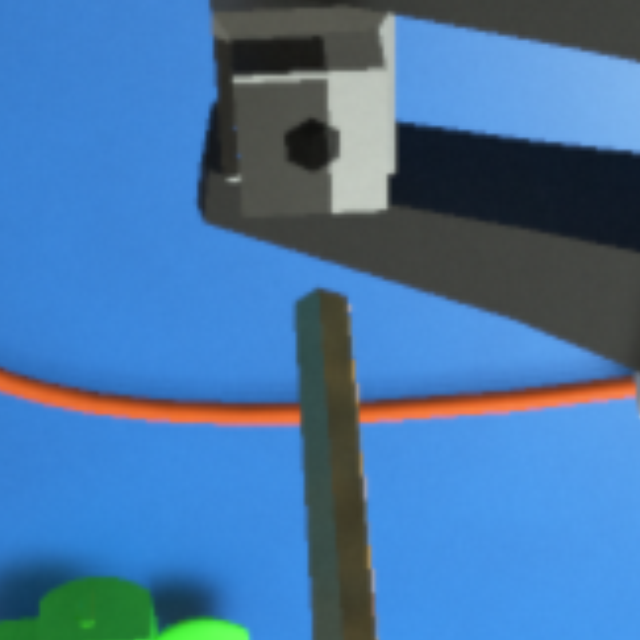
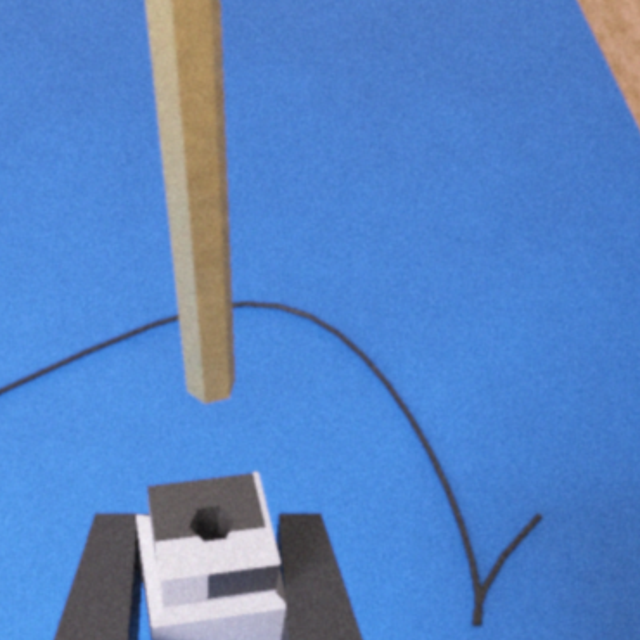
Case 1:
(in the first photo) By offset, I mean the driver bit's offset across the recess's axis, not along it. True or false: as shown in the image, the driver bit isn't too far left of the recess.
False
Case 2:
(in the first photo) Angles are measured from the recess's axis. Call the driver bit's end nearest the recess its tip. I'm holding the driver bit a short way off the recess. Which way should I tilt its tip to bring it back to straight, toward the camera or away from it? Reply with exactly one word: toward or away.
away
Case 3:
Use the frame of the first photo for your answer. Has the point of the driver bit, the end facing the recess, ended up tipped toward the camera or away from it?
Toward the camera
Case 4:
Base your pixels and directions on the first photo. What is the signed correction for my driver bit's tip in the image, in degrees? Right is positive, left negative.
-2°
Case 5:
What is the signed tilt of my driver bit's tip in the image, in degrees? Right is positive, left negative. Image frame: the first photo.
2°
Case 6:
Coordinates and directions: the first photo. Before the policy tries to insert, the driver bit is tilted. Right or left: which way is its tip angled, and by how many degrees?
Right, 2 degrees
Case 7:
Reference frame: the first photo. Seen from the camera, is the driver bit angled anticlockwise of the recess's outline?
Yes
